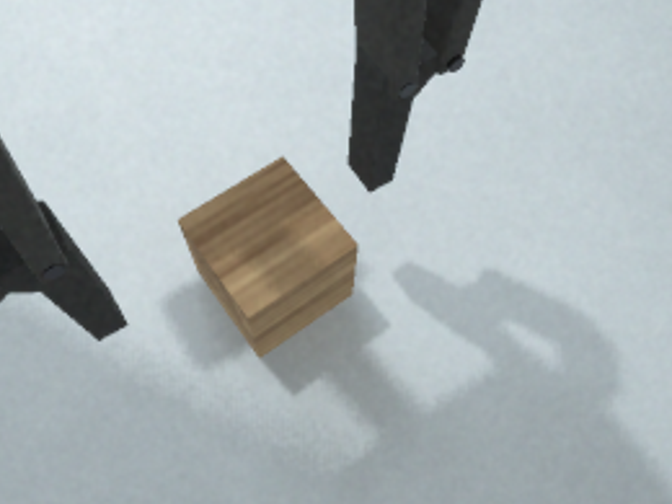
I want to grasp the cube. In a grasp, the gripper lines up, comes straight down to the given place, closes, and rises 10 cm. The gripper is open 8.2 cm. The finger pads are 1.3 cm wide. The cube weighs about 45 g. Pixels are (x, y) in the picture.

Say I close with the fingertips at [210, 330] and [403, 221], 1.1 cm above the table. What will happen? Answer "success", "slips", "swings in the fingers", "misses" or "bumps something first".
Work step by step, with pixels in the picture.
Way in: clear.
The fingers overlap it by 3.1 cm from their tips.
Width at the pads: 4.2 cm
Once gripped, the pads press on it about 5° from head-on.
Weight: about 45 g
Center of mass: [270, 259], 0.8 cm horizontally from the middle of where it's gripped
The pads can hold that.
Answer: success
